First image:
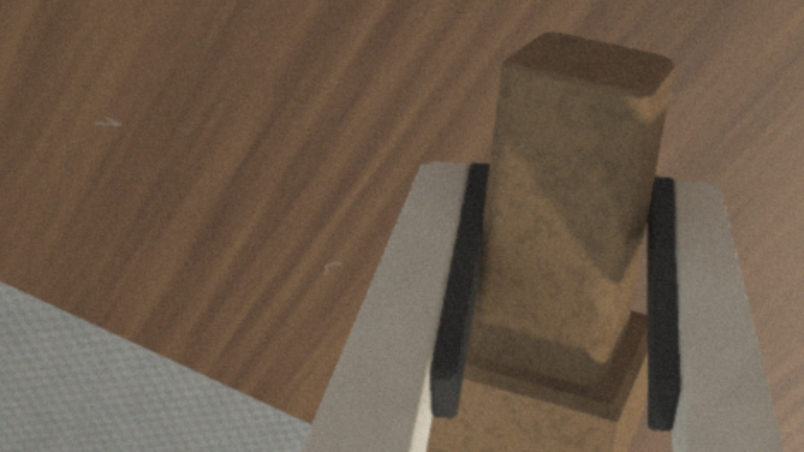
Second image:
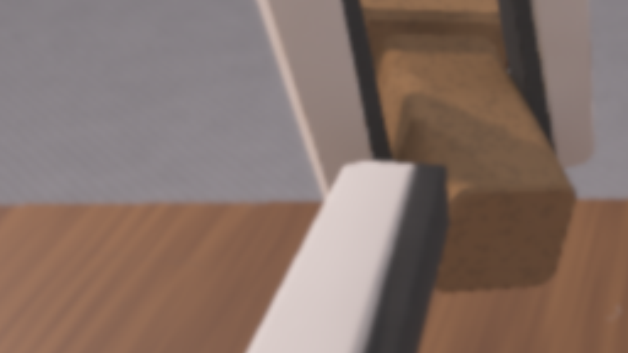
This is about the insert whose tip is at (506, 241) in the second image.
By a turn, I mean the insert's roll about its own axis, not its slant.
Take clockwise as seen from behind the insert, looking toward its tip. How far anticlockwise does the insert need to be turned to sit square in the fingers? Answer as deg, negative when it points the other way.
-15
